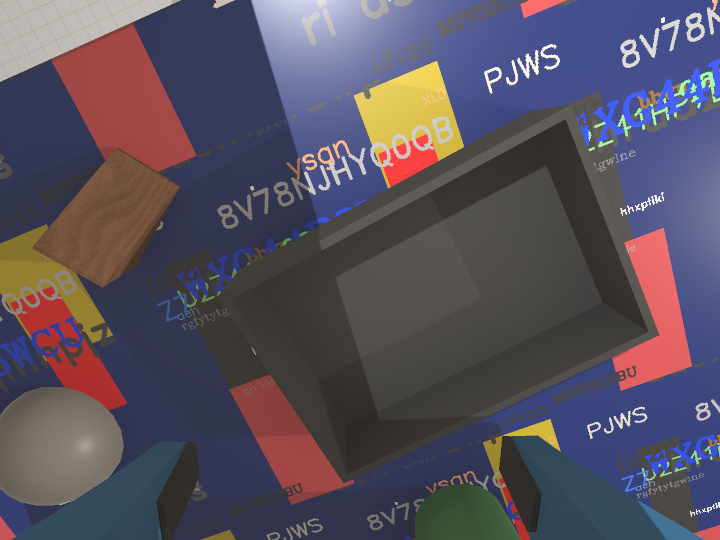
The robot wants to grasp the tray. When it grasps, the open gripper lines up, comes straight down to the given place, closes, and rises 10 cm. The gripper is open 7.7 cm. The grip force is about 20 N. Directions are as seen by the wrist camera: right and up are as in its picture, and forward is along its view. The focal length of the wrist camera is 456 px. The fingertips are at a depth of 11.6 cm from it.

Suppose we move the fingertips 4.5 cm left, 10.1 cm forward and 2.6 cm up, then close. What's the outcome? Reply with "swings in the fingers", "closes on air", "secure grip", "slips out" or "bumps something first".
secure grip

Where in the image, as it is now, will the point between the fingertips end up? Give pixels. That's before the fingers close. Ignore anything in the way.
(259, 314)
